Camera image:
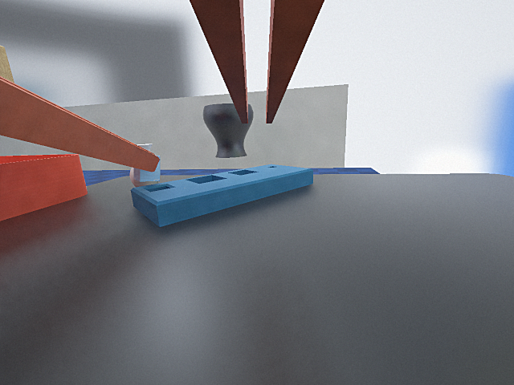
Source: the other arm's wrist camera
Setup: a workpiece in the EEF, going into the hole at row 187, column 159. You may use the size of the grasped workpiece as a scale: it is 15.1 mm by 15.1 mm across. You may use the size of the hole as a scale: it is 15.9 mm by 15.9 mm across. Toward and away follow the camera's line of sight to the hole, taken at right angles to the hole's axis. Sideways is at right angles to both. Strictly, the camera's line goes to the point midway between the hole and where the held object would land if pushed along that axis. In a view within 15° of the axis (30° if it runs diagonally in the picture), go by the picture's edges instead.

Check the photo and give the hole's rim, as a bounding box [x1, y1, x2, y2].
[145, 184, 173, 191]
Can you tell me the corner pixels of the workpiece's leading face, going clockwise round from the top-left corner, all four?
[133, 179], [152, 179], [159, 181], [140, 181]
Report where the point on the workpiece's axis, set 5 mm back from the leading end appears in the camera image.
[146, 174]
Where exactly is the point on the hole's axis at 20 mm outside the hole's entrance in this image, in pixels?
[155, 161]
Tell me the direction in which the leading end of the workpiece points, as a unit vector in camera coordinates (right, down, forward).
[-0.06, 0.99, 0.14]
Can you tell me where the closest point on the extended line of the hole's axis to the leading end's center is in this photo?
[158, 182]
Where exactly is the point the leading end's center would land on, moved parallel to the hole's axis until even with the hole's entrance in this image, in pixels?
[147, 185]
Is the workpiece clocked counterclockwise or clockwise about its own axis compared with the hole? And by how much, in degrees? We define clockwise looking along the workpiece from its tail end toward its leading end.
3° counterclockwise
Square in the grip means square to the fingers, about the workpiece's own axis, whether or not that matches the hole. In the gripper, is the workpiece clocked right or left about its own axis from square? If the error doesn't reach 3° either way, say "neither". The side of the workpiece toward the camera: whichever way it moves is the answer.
right
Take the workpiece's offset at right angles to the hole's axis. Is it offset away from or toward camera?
Away
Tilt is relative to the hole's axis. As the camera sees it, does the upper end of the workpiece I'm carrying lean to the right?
Yes
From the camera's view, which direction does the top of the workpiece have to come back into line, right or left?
Left
